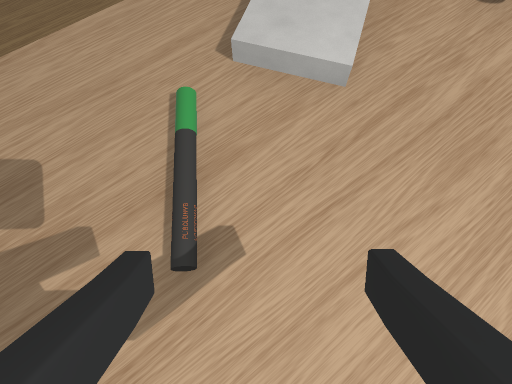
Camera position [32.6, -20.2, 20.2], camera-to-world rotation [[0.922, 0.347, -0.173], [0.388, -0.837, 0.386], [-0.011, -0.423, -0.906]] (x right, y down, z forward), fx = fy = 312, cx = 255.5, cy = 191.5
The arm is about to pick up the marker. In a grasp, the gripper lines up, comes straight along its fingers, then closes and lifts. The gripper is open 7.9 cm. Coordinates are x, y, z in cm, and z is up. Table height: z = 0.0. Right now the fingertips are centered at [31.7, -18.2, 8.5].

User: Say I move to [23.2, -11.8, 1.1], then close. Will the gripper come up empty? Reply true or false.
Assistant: false

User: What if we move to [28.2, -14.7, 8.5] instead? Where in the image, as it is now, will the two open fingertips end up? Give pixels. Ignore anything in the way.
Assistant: [123, 166] and [305, 164]

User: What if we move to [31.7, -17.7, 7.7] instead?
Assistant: [164, 266] and [362, 265]

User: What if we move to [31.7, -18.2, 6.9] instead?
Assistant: [164, 280] and [354, 278]

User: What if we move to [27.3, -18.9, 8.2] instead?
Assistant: [47, 248] and [248, 246]
